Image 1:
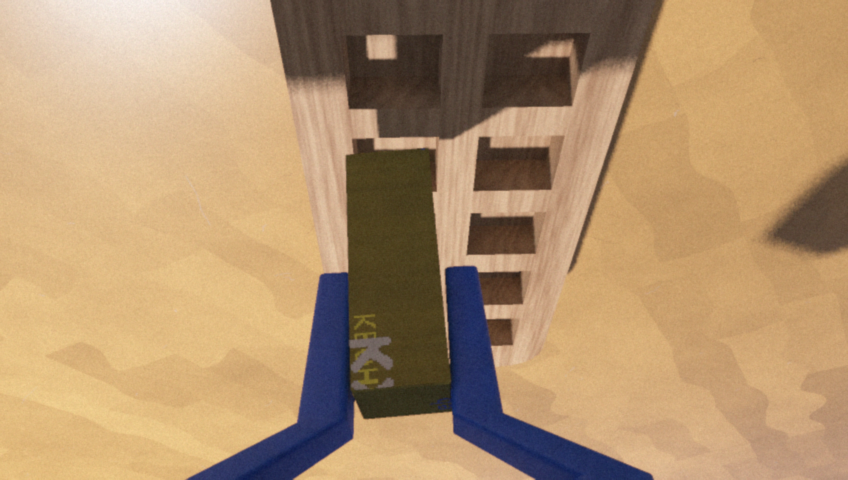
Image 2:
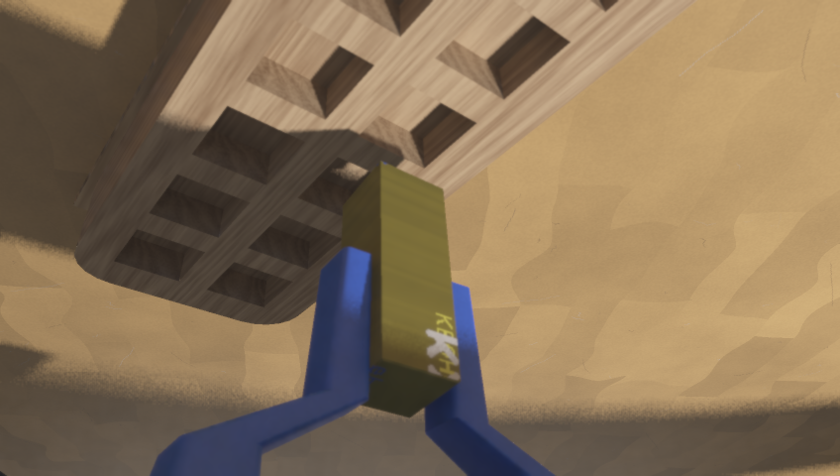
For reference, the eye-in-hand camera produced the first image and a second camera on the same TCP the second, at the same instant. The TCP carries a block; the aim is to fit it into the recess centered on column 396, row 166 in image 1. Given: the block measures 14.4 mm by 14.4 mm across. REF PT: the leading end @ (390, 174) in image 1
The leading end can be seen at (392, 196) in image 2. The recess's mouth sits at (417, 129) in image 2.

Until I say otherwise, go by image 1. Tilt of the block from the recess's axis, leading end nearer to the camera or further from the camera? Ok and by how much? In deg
Nearer, 5°

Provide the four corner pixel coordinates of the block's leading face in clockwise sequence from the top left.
(345, 153), (428, 146), (431, 192), (356, 199)

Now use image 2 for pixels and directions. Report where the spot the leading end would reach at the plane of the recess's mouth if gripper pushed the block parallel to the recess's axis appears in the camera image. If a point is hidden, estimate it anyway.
(392, 157)

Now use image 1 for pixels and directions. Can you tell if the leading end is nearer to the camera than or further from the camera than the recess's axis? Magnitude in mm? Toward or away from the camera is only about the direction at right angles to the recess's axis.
Nearer, 10 mm

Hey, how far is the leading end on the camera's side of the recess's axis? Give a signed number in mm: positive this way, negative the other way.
10

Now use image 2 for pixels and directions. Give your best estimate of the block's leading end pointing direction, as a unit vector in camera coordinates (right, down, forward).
[-0.04, -0.76, 0.65]

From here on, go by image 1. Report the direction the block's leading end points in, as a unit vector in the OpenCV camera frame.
[-0.07, -0.86, 0.50]

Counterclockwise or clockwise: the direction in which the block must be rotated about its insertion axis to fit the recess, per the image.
clockwise

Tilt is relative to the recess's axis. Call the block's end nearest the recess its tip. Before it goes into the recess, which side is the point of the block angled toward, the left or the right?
It's angled toward the left.

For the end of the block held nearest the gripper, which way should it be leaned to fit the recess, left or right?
left

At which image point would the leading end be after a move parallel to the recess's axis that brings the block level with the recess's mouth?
(390, 133)

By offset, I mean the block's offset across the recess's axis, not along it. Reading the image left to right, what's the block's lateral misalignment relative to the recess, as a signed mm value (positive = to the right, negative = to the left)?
-1 mm

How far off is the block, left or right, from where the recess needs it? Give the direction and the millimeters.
1 mm left

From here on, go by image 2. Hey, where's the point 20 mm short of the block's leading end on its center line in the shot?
(394, 277)

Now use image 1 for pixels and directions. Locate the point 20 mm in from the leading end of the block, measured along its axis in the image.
(396, 271)

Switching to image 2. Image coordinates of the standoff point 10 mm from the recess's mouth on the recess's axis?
(418, 168)

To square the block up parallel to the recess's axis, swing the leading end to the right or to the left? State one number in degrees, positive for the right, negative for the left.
1
